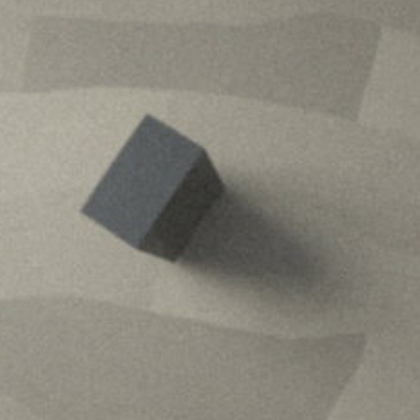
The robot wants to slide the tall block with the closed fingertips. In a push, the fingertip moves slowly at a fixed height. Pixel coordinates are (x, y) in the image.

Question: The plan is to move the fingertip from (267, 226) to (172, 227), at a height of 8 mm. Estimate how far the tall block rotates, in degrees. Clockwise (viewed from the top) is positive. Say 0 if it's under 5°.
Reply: 37
